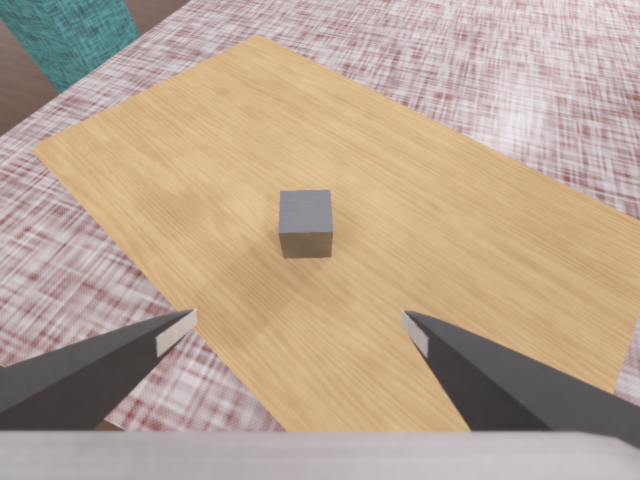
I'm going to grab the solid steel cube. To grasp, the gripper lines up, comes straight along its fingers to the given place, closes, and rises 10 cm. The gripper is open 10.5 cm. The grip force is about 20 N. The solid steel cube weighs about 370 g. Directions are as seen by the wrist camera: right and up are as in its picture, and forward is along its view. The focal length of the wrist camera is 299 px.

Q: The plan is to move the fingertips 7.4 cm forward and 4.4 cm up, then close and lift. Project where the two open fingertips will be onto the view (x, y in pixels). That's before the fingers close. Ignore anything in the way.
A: (236, 234) and (374, 234)

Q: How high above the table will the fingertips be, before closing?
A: 0.8 cm

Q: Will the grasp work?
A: Yes.

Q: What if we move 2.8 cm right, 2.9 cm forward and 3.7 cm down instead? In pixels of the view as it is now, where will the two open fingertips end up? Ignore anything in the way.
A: (262, 364) and (433, 364)

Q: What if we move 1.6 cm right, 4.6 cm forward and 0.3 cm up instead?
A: (248, 294) and (405, 295)

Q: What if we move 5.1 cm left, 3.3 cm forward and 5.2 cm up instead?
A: (136, 220) and (304, 221)
